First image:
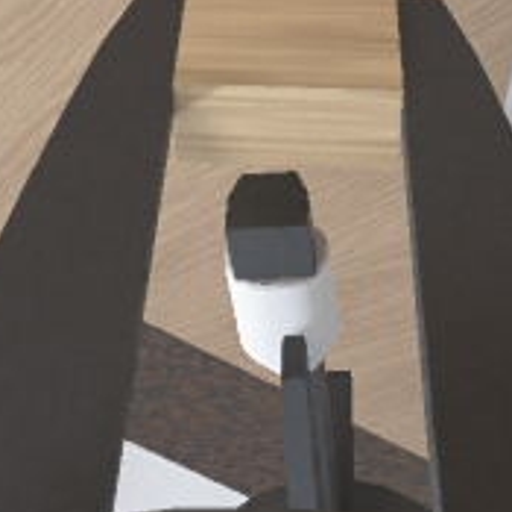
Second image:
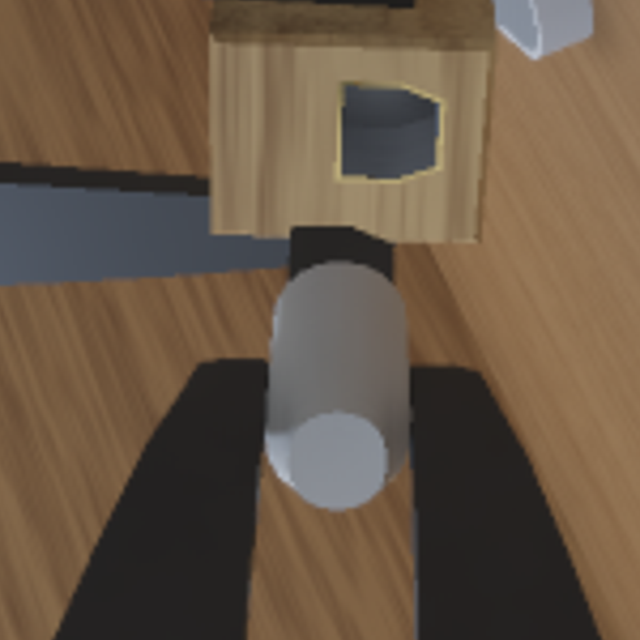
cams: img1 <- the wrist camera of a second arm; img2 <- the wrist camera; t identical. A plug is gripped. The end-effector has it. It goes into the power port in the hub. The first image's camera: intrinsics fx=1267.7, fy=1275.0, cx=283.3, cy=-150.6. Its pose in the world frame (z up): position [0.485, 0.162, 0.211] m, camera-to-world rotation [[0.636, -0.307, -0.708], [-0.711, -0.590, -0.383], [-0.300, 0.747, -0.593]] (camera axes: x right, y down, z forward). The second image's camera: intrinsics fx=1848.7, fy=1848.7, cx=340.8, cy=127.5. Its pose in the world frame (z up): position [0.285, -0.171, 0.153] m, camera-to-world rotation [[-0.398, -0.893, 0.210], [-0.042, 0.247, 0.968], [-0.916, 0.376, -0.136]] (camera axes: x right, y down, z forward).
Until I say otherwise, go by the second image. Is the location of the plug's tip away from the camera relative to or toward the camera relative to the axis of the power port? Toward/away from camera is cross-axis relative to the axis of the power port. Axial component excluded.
Away
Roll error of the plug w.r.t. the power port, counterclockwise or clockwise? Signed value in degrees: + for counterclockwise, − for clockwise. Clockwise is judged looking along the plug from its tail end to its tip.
0
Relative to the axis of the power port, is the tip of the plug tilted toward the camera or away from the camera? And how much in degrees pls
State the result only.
8° away
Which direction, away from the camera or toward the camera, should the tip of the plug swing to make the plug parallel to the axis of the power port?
Toward
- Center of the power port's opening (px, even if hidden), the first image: (301, 62)
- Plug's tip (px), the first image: (267, 198)
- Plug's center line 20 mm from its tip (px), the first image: (281, 279)
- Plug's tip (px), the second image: (341, 276)
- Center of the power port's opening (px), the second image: (390, 133)
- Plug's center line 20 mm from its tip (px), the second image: (339, 363)
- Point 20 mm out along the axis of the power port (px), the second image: (390, 221)
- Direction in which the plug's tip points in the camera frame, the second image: [0.01, -0.41, 0.91]
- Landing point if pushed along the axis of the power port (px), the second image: (344, 163)
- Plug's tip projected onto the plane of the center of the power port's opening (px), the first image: (269, 85)
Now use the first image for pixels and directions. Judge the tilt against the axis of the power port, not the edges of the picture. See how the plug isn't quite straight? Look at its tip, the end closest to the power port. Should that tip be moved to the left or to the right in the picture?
Right
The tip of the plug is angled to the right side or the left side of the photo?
It is angled to the left side.
